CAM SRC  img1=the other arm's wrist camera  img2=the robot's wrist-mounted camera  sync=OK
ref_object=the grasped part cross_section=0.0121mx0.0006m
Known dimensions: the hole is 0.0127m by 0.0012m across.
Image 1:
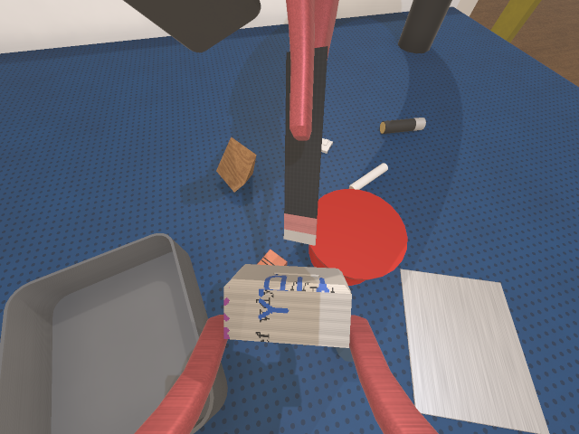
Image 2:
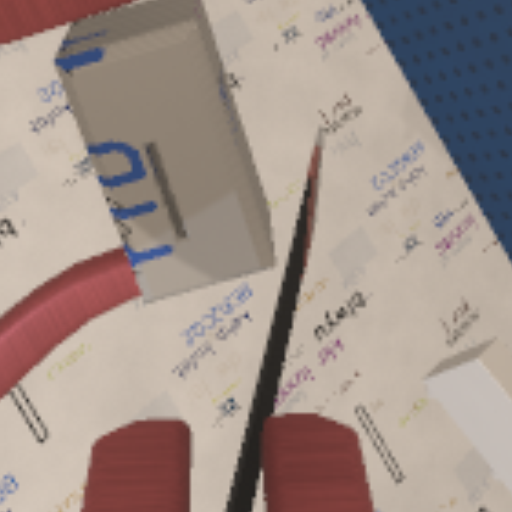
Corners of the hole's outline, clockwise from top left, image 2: (144, 146), (154, 143), (187, 238), (178, 240)
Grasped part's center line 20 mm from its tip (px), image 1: (301, 187)
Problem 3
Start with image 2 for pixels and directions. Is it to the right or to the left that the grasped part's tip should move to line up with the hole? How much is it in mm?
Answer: 17.0 mm left
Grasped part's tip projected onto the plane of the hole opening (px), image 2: (311, 151)
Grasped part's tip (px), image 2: (317, 175)
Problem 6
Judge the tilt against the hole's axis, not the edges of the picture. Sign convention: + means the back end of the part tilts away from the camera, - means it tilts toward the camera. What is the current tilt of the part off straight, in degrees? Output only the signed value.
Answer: +4
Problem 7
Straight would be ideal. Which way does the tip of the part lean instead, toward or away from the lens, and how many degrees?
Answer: Toward the lens, 4°
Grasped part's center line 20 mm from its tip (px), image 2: (289, 295)
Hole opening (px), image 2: (166, 193)
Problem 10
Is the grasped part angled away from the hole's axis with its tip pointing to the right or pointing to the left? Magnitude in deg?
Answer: 13° right
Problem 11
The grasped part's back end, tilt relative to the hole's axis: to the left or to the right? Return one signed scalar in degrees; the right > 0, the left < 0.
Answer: -13
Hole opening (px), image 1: (296, 274)
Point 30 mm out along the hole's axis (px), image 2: (148, 365)
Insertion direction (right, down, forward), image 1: [-0.02, 1.00, 0.09]
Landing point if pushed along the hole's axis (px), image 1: (298, 258)
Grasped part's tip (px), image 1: (299, 241)
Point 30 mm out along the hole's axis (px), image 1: (299, 168)
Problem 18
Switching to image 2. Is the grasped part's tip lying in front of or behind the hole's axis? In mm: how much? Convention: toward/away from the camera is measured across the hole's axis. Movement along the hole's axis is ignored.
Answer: 4.0 mm in front
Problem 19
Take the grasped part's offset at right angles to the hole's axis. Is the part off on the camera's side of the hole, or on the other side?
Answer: the camera's side
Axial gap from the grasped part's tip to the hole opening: 6.0 mm
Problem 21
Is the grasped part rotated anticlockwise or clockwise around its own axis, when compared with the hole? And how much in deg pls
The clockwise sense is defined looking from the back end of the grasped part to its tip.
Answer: 20° clockwise
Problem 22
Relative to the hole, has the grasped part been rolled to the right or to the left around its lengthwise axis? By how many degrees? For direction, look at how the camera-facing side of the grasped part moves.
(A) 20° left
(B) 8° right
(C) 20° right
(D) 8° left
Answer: C
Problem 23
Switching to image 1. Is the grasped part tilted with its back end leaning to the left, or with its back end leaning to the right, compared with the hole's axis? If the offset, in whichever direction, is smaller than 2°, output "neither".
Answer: neither
